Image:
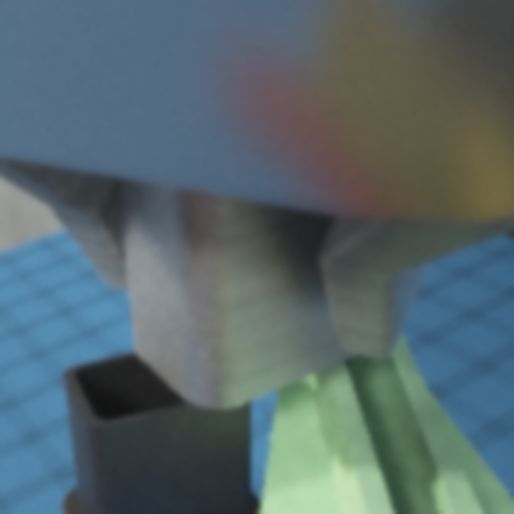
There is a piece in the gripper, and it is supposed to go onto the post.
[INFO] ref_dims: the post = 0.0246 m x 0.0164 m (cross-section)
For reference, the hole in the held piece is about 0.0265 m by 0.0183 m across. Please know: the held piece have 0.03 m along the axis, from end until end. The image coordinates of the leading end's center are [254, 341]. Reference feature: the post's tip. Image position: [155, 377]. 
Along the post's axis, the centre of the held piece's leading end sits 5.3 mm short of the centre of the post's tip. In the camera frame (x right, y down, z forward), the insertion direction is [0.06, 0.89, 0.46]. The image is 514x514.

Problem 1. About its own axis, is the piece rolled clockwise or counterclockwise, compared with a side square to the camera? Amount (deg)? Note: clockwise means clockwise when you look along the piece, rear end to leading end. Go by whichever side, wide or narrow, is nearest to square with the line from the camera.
Counterclockwise, 35°
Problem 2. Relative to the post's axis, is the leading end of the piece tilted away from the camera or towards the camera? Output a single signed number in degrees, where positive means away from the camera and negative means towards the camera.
1
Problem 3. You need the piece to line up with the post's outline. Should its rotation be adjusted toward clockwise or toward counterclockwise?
It should be adjusted toward clockwise.
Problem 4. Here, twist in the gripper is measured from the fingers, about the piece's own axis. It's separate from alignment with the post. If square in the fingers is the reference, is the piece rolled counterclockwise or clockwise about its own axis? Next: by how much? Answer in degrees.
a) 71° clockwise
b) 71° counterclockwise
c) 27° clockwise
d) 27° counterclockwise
c
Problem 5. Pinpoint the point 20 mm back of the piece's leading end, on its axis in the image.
[251, 209]
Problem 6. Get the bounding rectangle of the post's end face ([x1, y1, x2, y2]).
[59, 333, 258, 431]
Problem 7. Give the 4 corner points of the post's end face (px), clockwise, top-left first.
[59, 368], [210, 333], [258, 387], [89, 431]
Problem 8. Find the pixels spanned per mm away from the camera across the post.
3.9
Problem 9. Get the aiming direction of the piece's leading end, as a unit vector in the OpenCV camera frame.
[0.09, 0.88, 0.47]
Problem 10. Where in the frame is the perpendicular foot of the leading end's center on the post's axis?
[154, 346]
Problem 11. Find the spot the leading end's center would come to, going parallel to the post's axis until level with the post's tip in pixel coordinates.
[253, 373]
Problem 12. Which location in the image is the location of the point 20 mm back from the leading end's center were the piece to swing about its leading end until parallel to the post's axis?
[255, 208]
